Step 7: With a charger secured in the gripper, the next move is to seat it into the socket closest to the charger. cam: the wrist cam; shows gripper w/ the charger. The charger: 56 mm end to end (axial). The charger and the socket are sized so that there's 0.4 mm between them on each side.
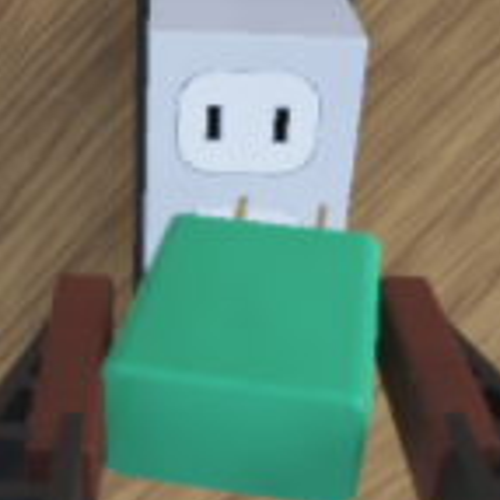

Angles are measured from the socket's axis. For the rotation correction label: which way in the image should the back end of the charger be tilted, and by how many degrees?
Right, 11°
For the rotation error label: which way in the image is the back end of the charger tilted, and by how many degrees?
Left, 11°
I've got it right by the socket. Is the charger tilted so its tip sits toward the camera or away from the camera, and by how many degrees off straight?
Tip away from the camera, 6°
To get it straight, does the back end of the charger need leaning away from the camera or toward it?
Away from the camera
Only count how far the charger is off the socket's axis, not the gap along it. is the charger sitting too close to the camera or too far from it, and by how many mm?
too far from the camera, 2.3 mm
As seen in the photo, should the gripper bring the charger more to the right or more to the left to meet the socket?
It should bring it more to the left.
